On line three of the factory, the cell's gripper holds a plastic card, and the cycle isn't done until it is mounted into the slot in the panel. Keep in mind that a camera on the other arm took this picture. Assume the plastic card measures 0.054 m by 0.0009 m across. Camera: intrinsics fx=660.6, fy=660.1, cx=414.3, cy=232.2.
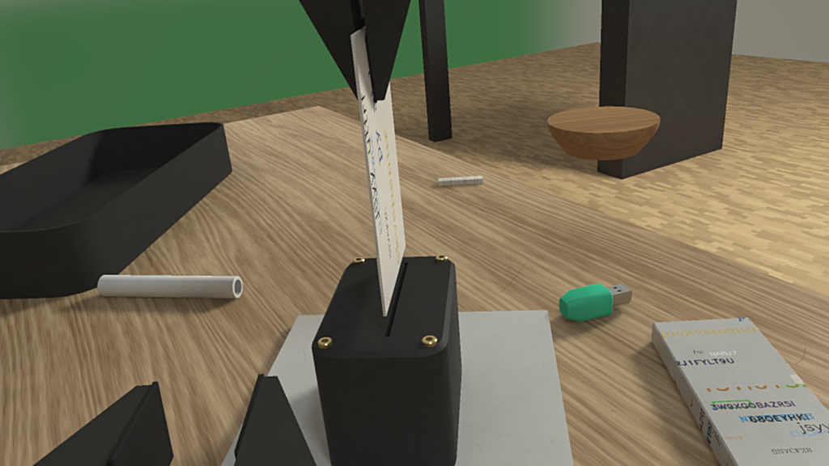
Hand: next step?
It's lined up and straight, so guide it straight in.
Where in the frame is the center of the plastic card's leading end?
(395, 277)
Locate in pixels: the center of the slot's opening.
(397, 295)
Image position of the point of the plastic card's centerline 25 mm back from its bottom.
(388, 211)
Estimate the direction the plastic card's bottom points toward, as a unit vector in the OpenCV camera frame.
[0.08, 0.92, 0.39]
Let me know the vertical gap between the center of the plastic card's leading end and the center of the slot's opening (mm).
7.3
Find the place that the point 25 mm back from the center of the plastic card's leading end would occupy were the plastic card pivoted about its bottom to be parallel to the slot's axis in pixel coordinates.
(388, 211)
